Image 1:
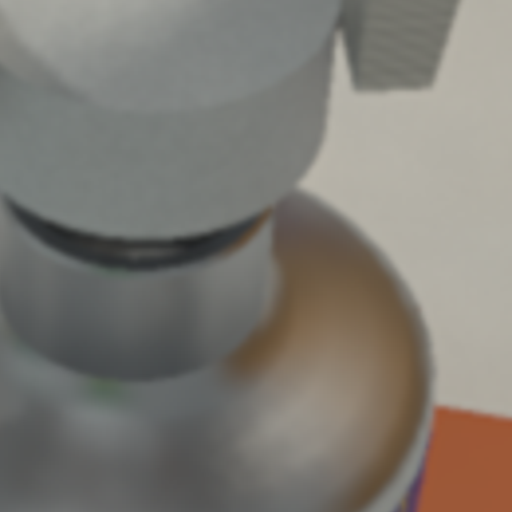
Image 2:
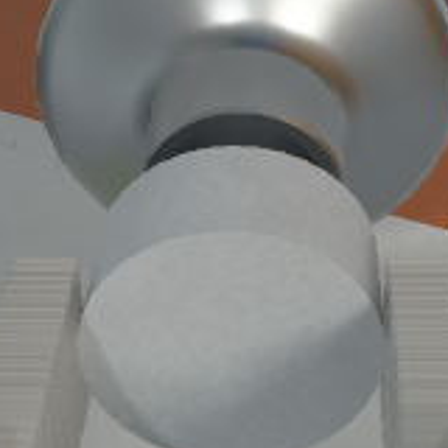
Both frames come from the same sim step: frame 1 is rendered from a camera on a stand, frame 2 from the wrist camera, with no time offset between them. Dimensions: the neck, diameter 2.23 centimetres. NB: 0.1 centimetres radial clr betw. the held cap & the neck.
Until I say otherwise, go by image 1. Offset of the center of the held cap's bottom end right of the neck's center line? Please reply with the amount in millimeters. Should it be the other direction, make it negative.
0.2
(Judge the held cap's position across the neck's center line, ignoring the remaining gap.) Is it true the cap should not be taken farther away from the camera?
No
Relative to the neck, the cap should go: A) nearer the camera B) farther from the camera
B
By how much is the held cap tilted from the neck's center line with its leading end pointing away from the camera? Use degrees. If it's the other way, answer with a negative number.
0
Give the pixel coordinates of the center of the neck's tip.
(135, 175)
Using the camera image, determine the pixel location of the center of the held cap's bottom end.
(142, 112)
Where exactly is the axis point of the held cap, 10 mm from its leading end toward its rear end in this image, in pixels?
(147, 11)
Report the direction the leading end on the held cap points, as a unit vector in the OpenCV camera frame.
[0.04, 0.64, 0.77]
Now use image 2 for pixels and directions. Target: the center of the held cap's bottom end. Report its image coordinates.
(238, 259)
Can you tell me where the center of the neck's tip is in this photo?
(241, 197)
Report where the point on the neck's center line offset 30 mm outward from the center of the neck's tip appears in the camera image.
(225, 420)
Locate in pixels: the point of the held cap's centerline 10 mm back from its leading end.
(233, 331)
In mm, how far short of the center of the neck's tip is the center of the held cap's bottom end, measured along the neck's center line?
8.1 mm
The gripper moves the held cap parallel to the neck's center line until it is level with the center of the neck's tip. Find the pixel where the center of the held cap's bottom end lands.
(241, 208)
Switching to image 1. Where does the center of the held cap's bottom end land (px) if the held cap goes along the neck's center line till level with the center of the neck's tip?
(138, 188)
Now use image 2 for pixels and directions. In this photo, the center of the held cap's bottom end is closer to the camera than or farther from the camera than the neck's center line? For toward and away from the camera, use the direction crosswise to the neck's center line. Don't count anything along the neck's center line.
Farther
